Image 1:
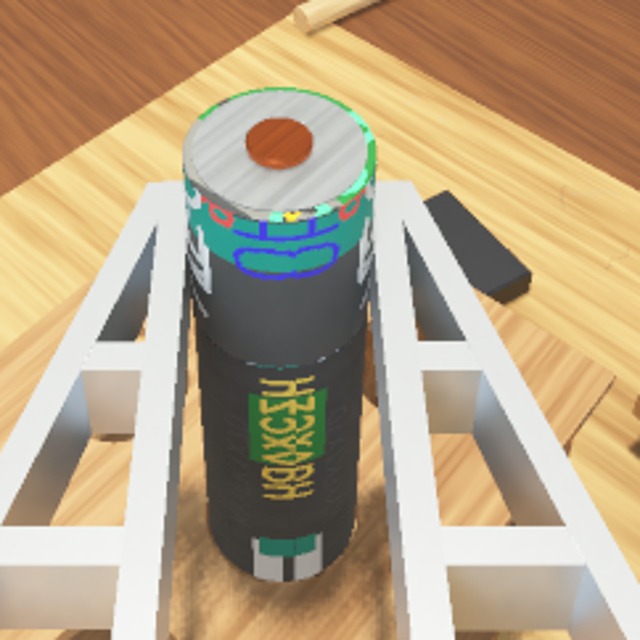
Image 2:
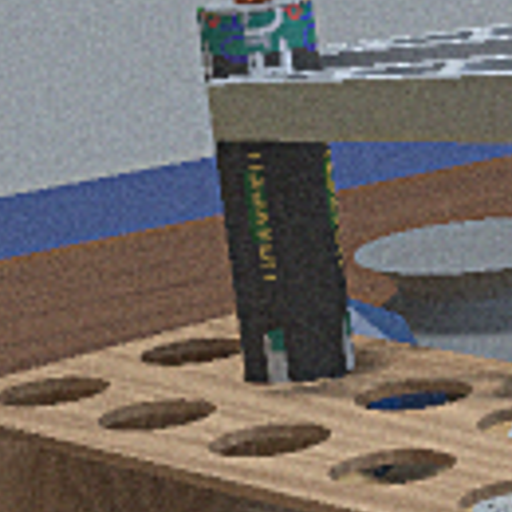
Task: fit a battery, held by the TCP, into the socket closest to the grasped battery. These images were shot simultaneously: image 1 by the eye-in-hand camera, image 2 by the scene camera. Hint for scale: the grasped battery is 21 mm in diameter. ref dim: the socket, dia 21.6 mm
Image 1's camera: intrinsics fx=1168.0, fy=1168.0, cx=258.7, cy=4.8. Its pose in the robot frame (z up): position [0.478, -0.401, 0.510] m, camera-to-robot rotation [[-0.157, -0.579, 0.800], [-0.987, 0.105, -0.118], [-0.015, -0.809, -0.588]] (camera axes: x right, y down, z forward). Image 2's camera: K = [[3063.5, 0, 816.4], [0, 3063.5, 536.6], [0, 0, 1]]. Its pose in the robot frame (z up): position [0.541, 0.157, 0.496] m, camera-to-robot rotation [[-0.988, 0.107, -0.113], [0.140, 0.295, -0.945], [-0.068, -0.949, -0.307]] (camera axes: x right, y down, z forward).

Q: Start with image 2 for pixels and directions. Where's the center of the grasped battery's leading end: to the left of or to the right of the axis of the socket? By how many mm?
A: 0 mm

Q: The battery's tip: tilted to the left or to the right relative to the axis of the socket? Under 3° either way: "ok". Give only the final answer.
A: ok
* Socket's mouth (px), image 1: (281, 510)
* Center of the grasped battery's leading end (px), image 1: (281, 510)
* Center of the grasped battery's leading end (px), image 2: (300, 371)
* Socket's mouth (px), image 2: (300, 372)
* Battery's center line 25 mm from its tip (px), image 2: (284, 242)
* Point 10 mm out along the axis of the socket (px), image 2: (293, 321)
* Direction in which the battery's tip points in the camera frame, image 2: [0.07, 0.95, 0.31]
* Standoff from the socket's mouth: 0 mm
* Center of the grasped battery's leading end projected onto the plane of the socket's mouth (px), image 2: (300, 372)
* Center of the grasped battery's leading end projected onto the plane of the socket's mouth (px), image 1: (281, 511)
